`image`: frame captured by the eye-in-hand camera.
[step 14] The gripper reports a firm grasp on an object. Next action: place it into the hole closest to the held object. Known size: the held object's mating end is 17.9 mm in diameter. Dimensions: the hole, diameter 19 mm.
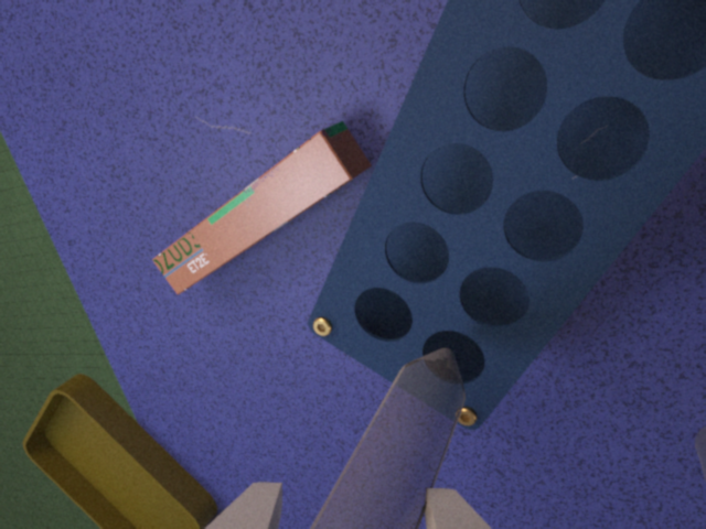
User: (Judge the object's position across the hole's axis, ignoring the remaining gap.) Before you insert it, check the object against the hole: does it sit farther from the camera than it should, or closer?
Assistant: Closer
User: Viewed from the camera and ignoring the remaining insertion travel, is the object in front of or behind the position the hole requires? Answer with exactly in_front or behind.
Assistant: in_front
